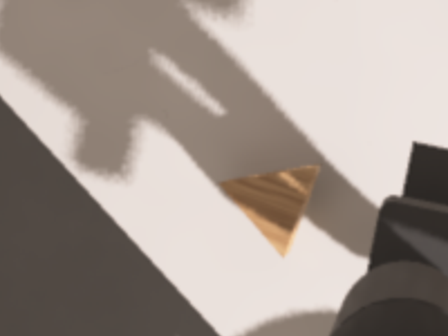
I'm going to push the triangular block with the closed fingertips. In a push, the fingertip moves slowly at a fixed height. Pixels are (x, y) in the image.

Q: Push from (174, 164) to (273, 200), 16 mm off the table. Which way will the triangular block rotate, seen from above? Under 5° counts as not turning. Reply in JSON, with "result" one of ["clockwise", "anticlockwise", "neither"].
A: {"result": "neither"}
